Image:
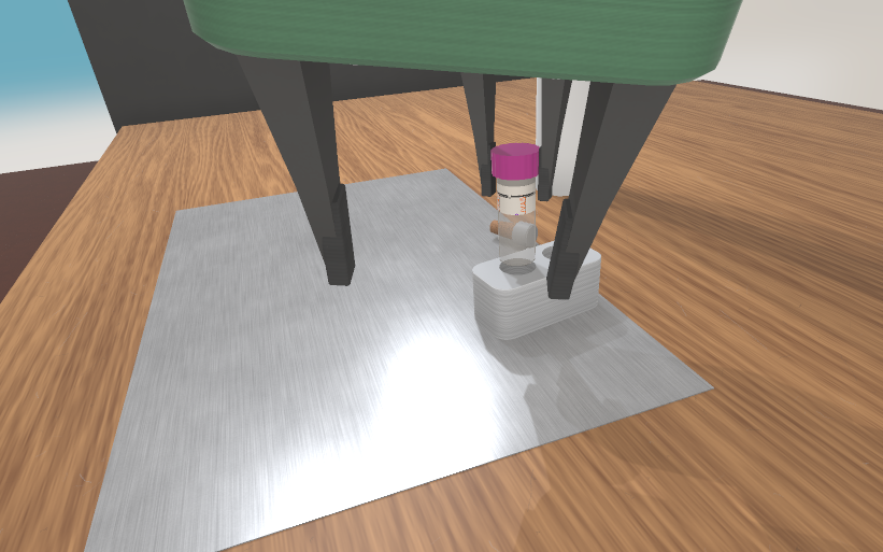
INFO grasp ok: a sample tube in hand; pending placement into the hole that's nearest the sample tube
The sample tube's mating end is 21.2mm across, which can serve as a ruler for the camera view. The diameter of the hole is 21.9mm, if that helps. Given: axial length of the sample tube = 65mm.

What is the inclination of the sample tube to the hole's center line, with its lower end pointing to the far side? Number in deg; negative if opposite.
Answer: 0
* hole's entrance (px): (517, 266)
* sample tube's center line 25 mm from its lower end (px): (516, 219)
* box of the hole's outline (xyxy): [499, 258, 536, 274]
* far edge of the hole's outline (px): (517, 258)
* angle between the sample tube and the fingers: 3°
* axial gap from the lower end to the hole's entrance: 0.0047 m
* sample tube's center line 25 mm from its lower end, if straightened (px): (517, 219)
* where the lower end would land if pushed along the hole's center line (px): (517, 266)
